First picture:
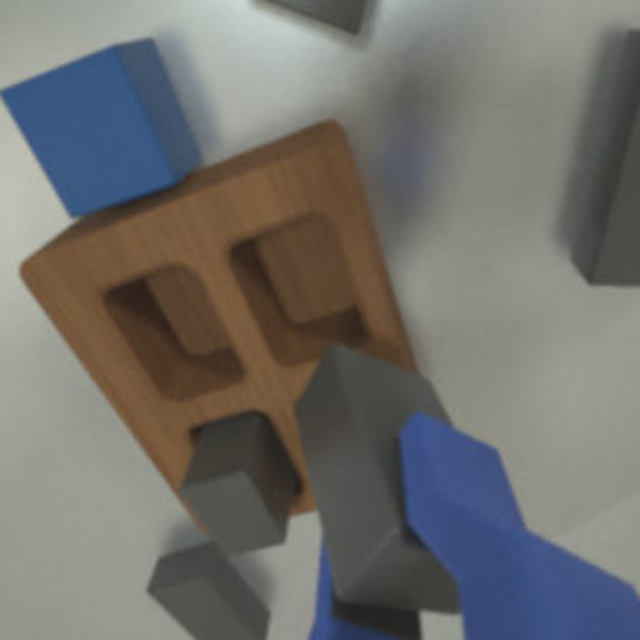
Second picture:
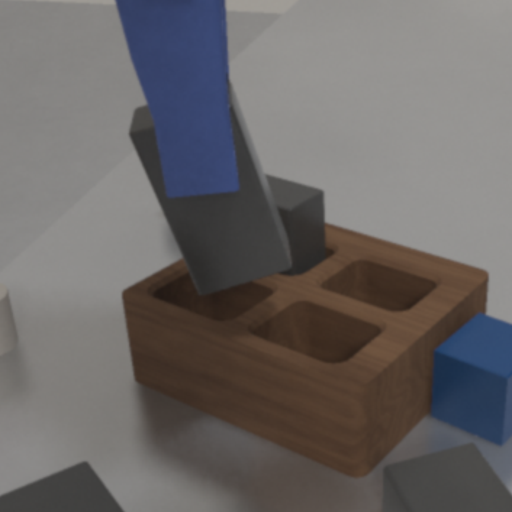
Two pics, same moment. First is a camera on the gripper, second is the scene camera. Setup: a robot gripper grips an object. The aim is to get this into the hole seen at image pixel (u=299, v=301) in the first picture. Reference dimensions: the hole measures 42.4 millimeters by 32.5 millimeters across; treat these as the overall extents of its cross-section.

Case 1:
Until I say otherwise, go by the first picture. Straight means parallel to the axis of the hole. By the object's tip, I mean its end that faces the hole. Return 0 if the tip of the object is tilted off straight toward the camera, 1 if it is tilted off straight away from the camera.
0
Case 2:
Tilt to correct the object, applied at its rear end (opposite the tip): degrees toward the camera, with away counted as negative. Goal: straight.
4°
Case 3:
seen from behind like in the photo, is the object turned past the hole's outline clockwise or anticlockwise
anticlockwise
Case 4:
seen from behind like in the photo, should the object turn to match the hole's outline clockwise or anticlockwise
clockwise
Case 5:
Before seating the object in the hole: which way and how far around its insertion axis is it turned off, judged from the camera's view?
counterclockwise 42°
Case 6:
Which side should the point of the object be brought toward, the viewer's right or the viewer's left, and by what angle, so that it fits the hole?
The viewer's right, 14°
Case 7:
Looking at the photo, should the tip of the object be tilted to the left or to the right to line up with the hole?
To the right.
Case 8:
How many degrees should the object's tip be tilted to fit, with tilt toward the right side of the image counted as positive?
14°
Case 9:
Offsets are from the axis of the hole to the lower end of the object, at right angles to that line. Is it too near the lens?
No
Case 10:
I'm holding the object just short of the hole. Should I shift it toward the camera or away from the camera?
I should shift it toward the camera.
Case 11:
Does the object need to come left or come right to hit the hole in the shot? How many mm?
Left, 22 mm
